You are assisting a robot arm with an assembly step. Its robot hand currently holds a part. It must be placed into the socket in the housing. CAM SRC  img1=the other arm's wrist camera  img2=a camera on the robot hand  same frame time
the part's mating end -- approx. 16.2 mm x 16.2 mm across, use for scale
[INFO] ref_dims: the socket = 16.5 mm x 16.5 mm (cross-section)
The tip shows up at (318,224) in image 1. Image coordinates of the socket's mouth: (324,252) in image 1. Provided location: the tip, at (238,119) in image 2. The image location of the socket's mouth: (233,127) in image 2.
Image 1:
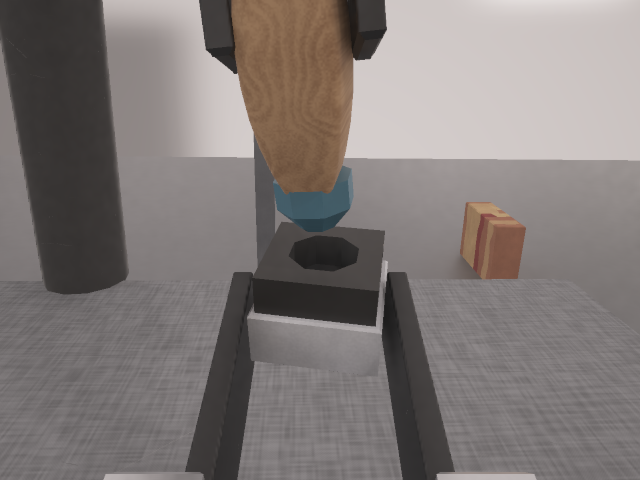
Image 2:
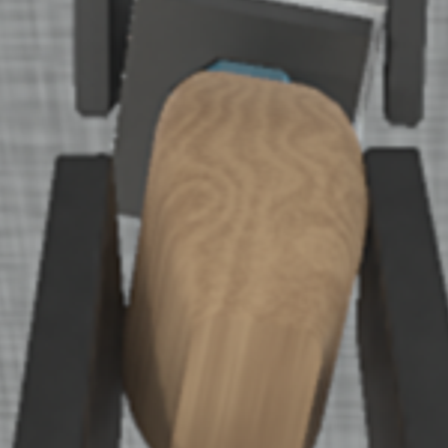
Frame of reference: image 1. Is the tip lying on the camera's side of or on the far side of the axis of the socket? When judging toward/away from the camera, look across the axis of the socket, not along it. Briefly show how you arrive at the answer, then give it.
Image 1: tip at (318,224), socket at (324,252)
Image 2: tip at (238,119), socket at (233,127)
Let g be the gap along the axis, d the offset away from image 1's camera, and s the offset to the right in image 1
s ≈ -1.5 mm
In image 1 it looks 6.4 mm out along the axis: 0.86 g + 0.51 d = 6.4
In image 2 it looks -1.0 mm out along the axis: 0.33 g + 0.9 d + 0.29 s = -1.0
Solving: g = 10.0 mm, d = -4.3 mm
Answer: Camera's side

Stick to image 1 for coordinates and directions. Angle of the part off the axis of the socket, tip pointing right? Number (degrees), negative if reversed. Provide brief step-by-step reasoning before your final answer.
Tip at (318,224)
30 mm back along its center line: (302,89)
If it were straight, that would be at (320,89)
The difference has a component of 17.2 px left
At about 5.04 px/mm, that's 17.2 / 5.04 = 3.4 mm
Its tail end leans asin(3.4 / 30) = 7° that way, so its tip points right
Answer: 7
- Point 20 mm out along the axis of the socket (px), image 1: (325,175)
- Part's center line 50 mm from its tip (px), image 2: (243,323)
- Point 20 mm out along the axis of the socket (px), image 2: (213,184)
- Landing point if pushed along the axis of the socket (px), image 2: (246,94)
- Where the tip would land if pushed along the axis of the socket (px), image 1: (317,261)

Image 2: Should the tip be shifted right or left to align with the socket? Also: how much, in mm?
Left, 0.2 mm

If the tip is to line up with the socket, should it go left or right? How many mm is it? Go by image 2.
Left, 0.2 mm
